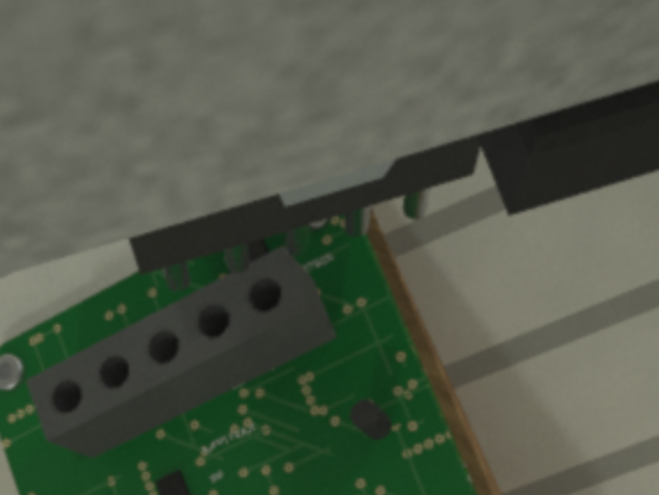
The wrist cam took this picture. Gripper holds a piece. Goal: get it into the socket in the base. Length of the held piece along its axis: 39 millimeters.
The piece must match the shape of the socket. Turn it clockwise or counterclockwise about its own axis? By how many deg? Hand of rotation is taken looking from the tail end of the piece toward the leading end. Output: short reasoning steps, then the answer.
Across its leading end, its midline runs from [166, 283] to [425, 205]
Matched to the socket, that would run from [168, 288] to [423, 200]
So it's rolled about 2° clockwise
Final answer: counterclockwise, 2 deg
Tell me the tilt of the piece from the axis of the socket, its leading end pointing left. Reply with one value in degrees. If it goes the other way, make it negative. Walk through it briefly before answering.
Leading end at [297, 244]
10 mm back along its center line: [296, 203]
If it were straight, that would be at [271, 214]
The difference has a component of 23.9 px right
At about 7.96 px/mm, that's 23.9 / 7.96 = 3.0 mm
Its tail end leans asin(3.0 / 10) = 17° that way, so its leading end points left
Final answer: +17
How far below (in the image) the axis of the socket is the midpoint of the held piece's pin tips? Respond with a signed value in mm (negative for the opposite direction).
-9.9
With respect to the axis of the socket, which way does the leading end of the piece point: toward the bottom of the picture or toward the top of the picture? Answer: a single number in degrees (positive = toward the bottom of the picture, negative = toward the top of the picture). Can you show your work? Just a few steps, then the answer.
Leading end at [297, 244]
10 mm back along its center line: [296, 203]
If it were straight, that would be at [271, 214]
The difference has a component of 9.3 px toward the top of the picture
At about 8.04 px/mm, that's 9.3 / 8.04 = 1.2 mm
Its tail end leans asin(1.2 / 10) = 7° that way, so its leading end points toward the bottom of the picture
Final answer: +7
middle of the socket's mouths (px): [162, 345]
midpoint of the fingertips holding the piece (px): [303, 112]
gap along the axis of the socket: 5.8 mm
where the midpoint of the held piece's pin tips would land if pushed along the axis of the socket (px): [310, 259]
